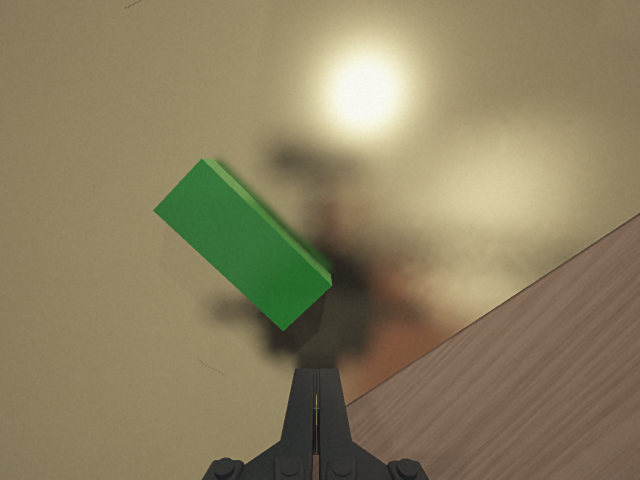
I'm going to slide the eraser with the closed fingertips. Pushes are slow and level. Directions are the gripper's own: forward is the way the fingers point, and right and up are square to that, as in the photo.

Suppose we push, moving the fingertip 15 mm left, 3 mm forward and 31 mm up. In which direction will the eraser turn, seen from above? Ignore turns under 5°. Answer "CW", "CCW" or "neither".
neither

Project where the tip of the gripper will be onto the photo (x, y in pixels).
(270, 301)
